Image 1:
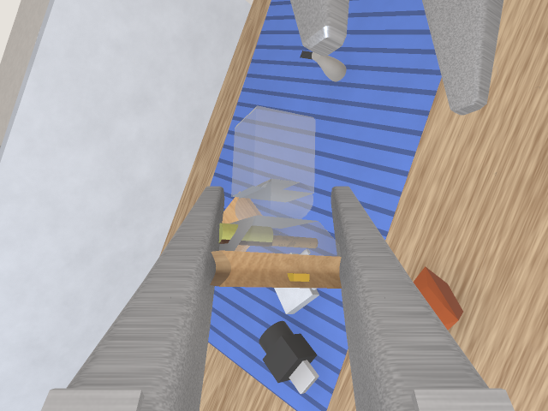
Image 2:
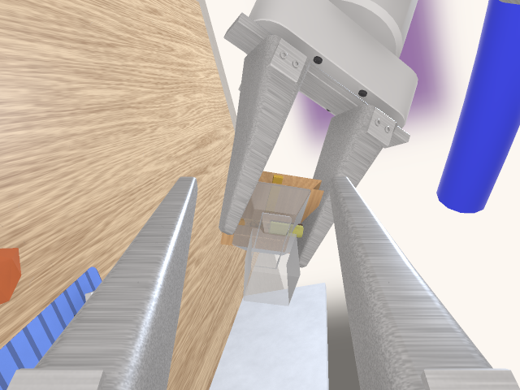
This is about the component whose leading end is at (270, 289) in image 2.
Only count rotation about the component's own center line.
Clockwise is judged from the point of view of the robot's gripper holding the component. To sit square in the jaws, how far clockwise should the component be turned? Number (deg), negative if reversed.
-24
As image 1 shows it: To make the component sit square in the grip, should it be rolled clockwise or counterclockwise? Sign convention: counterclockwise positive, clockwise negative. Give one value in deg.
24
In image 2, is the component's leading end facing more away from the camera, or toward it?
toward
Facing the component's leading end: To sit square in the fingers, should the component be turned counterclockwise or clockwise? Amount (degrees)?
clockwise, 24 degrees
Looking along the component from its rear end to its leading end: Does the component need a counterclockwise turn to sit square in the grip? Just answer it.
yes
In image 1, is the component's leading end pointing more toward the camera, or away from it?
away
